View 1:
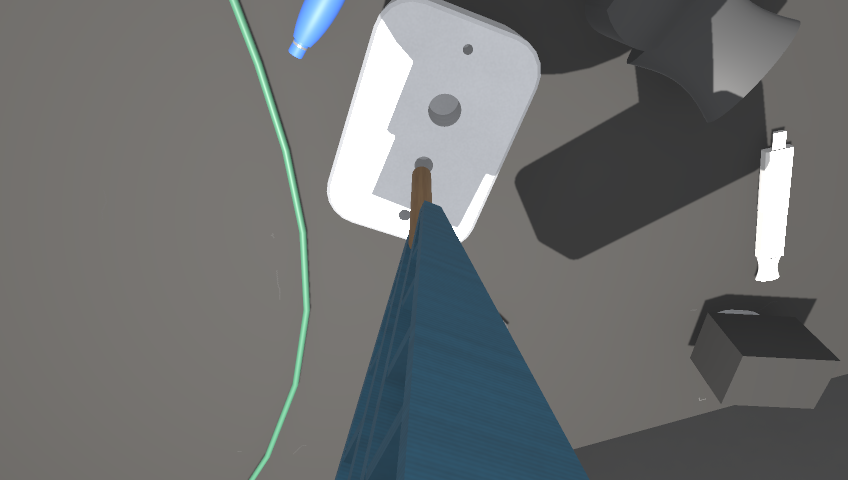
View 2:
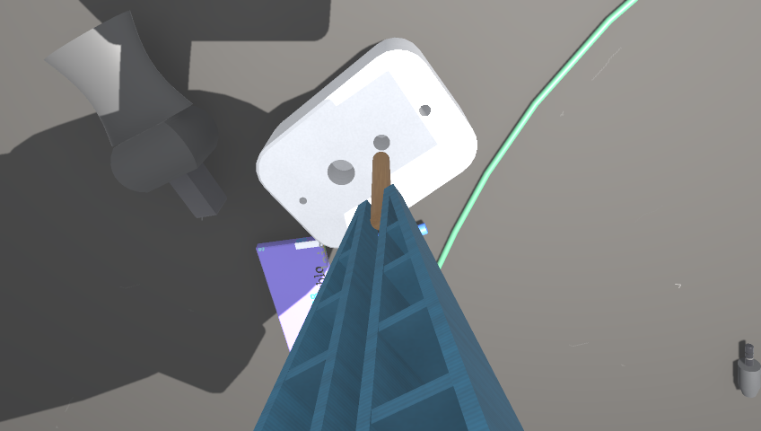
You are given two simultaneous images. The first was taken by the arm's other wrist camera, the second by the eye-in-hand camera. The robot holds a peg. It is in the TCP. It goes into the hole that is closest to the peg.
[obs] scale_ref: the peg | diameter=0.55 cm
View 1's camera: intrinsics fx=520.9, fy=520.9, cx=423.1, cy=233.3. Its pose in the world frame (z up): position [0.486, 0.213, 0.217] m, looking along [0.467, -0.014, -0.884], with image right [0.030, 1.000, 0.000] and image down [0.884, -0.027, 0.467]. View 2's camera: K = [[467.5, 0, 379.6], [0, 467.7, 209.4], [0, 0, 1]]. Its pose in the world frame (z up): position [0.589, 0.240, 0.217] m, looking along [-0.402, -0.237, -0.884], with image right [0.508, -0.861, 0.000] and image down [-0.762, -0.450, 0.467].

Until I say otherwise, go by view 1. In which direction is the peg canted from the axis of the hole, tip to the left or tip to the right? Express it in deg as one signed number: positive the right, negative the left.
0

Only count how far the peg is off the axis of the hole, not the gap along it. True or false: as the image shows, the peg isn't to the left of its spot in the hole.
False

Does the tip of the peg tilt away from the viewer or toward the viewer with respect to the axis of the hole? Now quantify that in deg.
0°

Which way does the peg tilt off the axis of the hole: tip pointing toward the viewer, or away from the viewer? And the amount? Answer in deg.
0°

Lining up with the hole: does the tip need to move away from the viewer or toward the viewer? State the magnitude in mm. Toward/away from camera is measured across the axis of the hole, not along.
Away, 1.4 mm

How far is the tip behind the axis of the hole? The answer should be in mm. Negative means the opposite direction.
-1.4

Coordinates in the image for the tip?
(421, 175)

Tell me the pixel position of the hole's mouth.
(423, 165)

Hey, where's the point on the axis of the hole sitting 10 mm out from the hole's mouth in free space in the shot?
(423, 177)

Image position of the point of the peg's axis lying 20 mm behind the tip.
(421, 204)

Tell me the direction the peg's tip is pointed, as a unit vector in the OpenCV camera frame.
[0.00, -0.47, 0.88]

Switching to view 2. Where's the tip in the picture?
(381, 159)

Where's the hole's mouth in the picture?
(381, 142)

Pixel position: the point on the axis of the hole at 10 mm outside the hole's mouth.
(381, 153)

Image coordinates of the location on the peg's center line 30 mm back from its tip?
(381, 201)

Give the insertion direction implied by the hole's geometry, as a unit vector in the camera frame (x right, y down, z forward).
[0.00, -0.47, 0.88]

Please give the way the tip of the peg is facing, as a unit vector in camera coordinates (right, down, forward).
[0.00, -0.47, 0.88]

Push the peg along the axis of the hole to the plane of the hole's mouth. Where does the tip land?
(381, 146)

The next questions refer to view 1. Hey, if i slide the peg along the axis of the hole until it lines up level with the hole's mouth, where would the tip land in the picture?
(421, 161)
